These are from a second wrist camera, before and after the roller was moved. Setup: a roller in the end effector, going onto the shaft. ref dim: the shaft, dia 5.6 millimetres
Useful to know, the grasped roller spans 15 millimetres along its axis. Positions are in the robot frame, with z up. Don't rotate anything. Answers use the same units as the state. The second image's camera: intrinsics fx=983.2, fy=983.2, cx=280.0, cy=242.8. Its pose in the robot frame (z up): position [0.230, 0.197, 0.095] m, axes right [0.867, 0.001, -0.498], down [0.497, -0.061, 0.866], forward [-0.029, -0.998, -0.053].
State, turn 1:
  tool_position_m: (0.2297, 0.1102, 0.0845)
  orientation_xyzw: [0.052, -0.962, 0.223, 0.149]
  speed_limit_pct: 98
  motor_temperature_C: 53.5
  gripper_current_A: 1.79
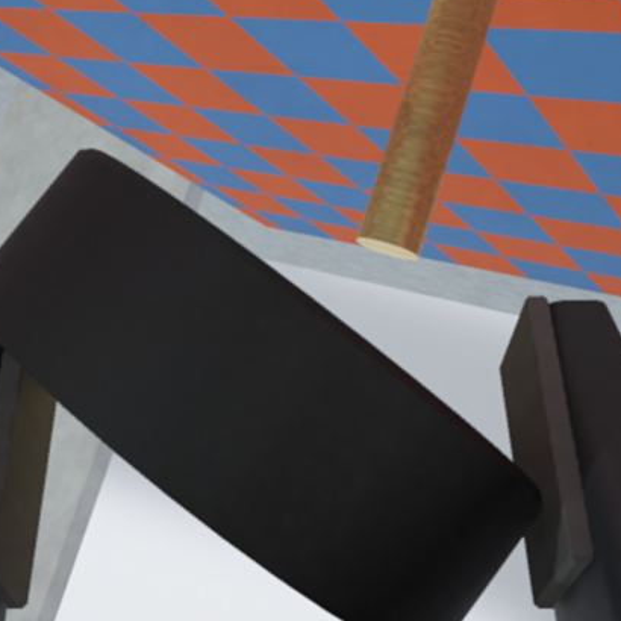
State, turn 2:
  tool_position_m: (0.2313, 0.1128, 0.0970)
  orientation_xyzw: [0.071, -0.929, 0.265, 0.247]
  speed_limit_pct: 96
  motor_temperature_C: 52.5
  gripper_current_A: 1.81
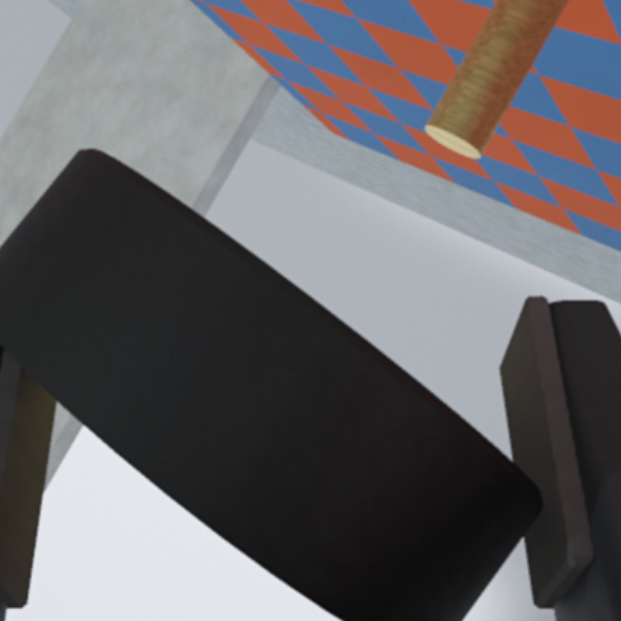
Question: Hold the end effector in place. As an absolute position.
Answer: (0.2313, 0.1128, 0.0970)
